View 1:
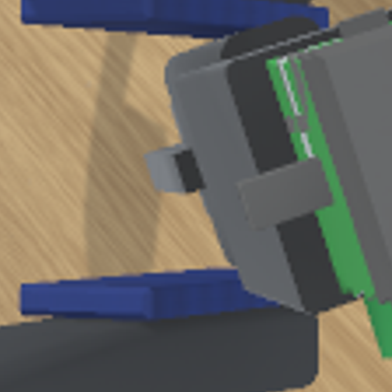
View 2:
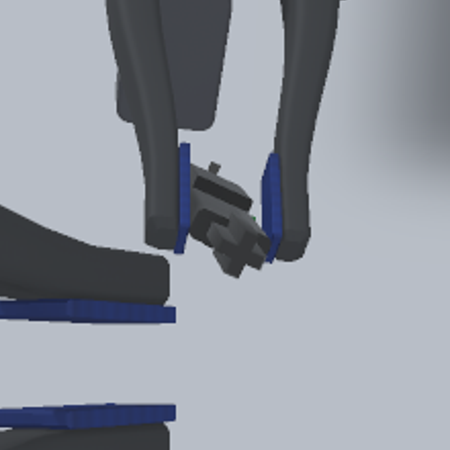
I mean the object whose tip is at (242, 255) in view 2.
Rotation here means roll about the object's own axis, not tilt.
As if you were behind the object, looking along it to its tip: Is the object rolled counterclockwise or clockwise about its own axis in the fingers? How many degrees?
19 deg counterclockwise

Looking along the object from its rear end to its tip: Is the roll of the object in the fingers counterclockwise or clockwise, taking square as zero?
Counterclockwise

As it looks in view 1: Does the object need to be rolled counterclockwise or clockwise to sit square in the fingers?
Clockwise

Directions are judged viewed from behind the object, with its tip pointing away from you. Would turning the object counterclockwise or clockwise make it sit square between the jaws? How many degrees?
19 deg clockwise
